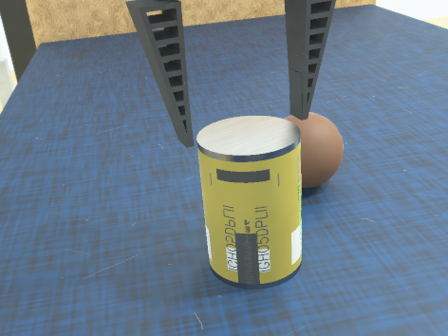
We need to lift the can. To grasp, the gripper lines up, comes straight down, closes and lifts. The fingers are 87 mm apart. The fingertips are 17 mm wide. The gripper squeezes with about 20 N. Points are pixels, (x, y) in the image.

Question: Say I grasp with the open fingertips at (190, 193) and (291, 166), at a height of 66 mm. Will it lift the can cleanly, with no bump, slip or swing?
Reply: Yes.
